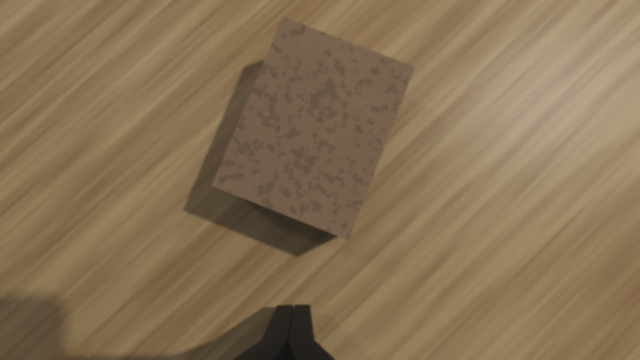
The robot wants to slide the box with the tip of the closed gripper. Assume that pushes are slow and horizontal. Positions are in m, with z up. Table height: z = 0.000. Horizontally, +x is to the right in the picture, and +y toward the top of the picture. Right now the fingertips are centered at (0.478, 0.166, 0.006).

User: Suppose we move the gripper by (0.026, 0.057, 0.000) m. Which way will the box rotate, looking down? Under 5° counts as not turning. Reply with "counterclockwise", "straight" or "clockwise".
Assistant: counterclockwise

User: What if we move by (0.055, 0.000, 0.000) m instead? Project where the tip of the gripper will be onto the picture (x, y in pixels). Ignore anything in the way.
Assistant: (448, 332)
